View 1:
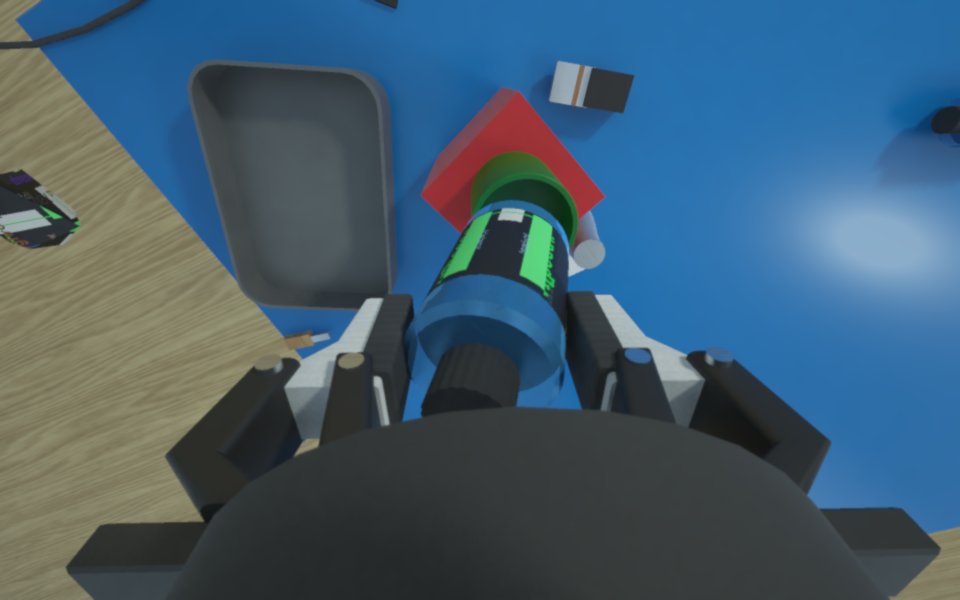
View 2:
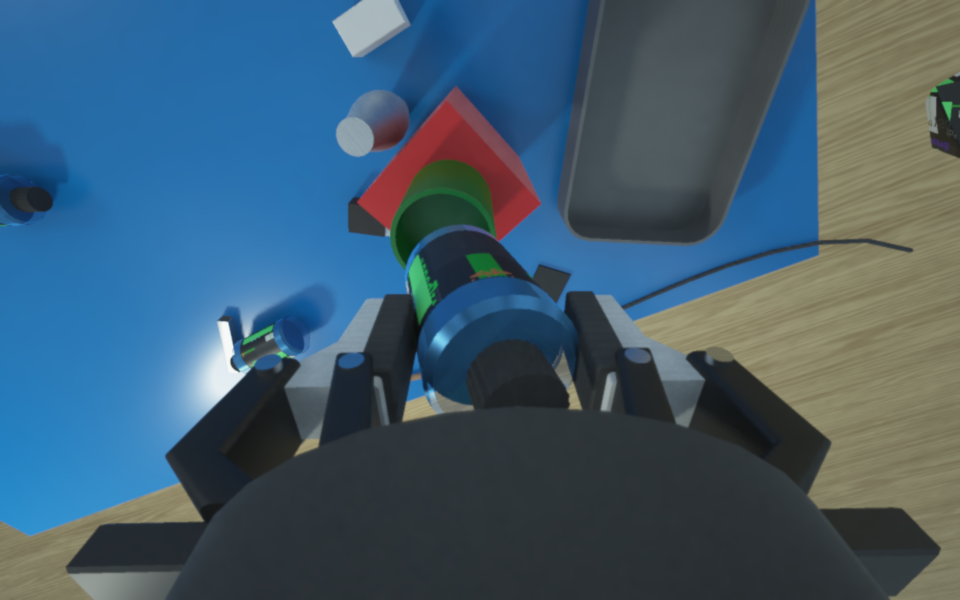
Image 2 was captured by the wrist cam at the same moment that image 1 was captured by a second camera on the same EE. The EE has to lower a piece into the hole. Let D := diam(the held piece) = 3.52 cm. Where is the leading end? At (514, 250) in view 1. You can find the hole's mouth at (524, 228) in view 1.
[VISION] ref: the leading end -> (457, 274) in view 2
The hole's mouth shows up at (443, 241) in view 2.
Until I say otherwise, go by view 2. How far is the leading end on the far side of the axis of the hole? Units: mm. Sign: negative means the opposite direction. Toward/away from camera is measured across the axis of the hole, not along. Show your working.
View 2: leading end at (457, 274), hole at (443, 241)
View 1: leading end at (514, 250), hole at (524, 228)
Let g be the gap along the axis, d the offset away from view 2's camera, and s the offset to the right in view 2
s ≈ 6.5 mm
In view 2 it looks 10.1 mm out along the axis: 0.39 g + 0.92 d - 0.05 s = 10.1
In view 1 it looks 5.5 mm out along the axis: 0.34 g - 0.82 d - 0.46 s = 5.5
Solving: g = 25.9 mm, d = 0.4 mm
Answer: 0.4
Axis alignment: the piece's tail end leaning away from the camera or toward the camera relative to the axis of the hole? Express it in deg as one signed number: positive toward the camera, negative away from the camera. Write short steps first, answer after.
Leading end at (457, 274)
50 mm back along its center line: (497, 354)
If it were straight, that would be at (450, 374)
The difference has a component of 20.6 px toward the camera
At about 3.4 px/mm, that's 20.6 / 3.4 = 6.1 mm
Its tail end leans asin(6.1 / 50) = 7° that way, so its leading end points away from the camera
Answer: 7
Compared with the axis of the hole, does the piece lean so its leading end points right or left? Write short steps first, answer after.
Leading end at (457, 274)
50 mm back along its center line: (497, 354)
If it were straight, that would be at (450, 374)
The difference has a component of 43.0 px right
At about 4.35 px/mm, that's 43.0 / 4.35 = 9.9 mm
Its tail end leans asin(9.9 / 50) = 11° that way, so its leading end points left
Answer: Left
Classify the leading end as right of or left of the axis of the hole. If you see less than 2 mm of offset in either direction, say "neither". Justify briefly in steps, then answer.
Leading end at (457, 274), hole at (443, 241)
Gap along the axis ≈ 25.6 mm
Pushed straight in, it lands at (459, 244)
Its miss has a component of 16.6 px right
Scale that way ≈ 2.56 px/mm
Offset = 16.6 / 2.56 = 6.5 mm
Answer: Right
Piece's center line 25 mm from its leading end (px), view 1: (502, 291)
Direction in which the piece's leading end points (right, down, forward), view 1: [0.20, -0.55, 0.81]
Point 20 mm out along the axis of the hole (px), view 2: (439, 263)
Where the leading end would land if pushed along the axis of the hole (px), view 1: (508, 224)
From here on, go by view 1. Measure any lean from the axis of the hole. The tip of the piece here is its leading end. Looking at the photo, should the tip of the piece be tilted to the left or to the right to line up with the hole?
To the left.
